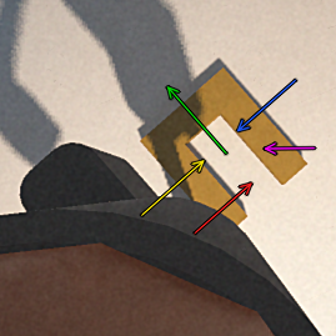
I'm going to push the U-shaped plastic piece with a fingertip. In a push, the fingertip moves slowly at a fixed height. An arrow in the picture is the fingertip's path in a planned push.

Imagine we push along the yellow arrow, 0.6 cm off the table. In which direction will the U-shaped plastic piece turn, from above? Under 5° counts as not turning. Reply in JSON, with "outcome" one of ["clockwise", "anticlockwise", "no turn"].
{"outcome": "no turn"}
